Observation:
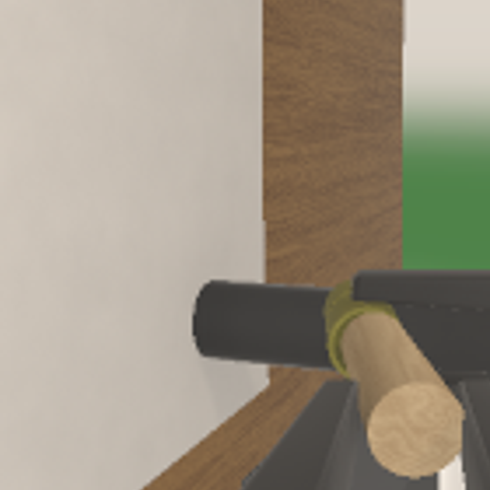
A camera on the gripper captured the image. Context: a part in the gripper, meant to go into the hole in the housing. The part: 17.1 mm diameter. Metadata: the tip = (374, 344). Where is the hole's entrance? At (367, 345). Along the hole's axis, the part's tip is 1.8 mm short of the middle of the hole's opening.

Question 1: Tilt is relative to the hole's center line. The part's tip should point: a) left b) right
b
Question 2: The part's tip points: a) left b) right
a
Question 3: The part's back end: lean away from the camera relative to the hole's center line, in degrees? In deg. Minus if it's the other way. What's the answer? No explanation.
-3
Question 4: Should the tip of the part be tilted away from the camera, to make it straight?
No
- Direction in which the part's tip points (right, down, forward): [-0.16, -0.07, 0.98]
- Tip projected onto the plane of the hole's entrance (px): (373, 343)
